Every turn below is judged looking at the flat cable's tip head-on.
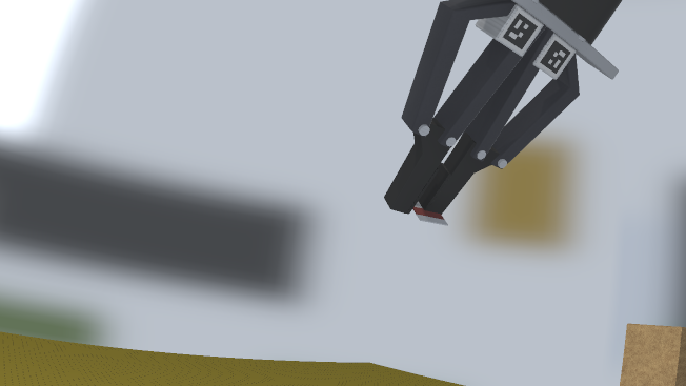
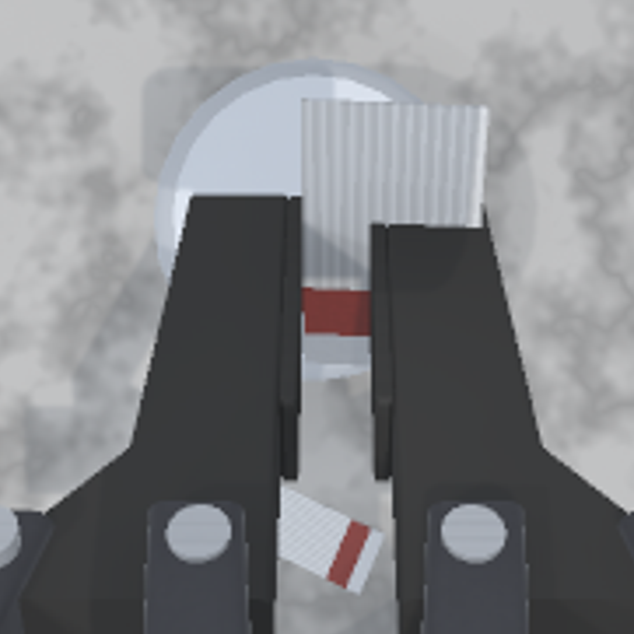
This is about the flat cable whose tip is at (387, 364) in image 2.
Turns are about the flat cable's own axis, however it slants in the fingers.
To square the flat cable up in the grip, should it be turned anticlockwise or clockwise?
Clockwise

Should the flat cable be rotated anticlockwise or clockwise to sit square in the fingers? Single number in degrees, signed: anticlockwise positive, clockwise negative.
-4
